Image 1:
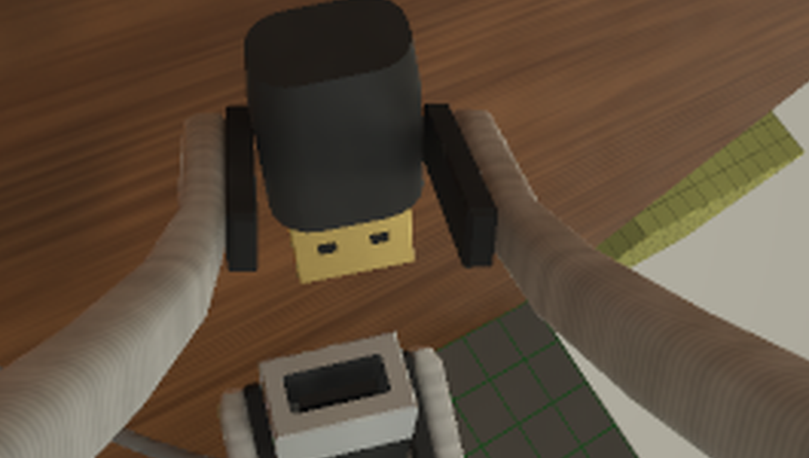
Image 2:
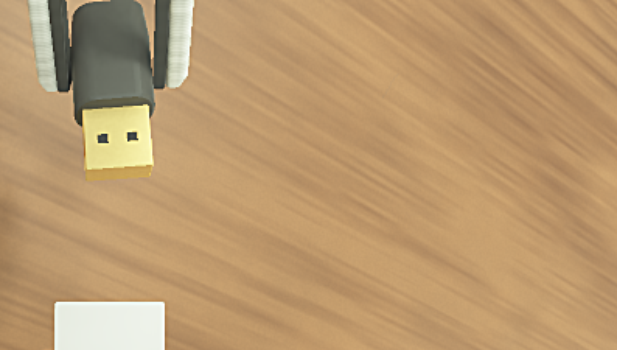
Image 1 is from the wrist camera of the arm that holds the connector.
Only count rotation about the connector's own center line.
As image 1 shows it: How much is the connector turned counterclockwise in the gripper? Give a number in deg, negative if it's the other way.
+7

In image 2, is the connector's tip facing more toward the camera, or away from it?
toward
